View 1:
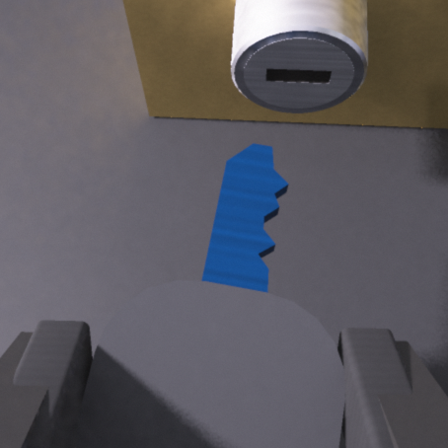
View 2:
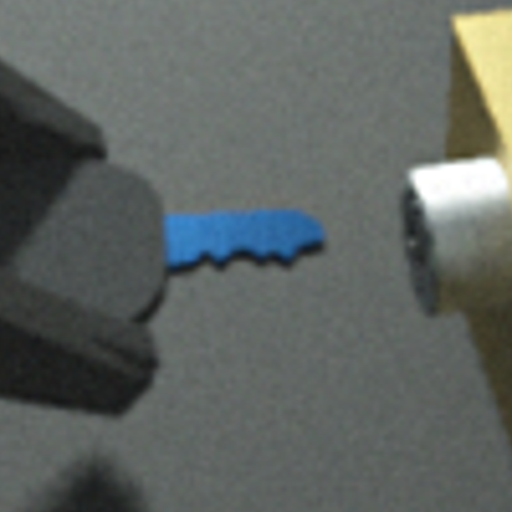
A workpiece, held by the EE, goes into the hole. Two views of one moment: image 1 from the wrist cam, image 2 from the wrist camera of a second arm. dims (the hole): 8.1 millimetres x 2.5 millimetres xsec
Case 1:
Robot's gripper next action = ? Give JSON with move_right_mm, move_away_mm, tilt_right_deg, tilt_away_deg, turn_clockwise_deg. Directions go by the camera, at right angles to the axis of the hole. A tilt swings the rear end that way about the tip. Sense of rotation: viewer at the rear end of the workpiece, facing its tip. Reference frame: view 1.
{"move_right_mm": 4.1, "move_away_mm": -0.7, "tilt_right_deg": 7, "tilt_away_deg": 0, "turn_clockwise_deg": -2}
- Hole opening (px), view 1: (298, 75)
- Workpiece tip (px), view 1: (262, 149)
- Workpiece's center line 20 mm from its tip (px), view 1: (233, 302)
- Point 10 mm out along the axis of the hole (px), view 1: (295, 145)
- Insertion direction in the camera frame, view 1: [0.07, -0.95, 0.30]
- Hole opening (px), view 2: (416, 244)
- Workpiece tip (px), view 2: (323, 238)
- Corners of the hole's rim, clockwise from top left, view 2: (408, 213), (425, 261), (425, 276), (408, 228)
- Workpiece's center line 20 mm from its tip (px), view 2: (155, 247)
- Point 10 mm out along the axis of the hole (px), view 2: (334, 256)
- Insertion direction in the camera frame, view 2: [0.98, -0.11, 0.17]
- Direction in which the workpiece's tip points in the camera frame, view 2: [1.00, -0.05, 0.07]
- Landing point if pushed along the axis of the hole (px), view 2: (408, 225)
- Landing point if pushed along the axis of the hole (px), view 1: (265, 78)
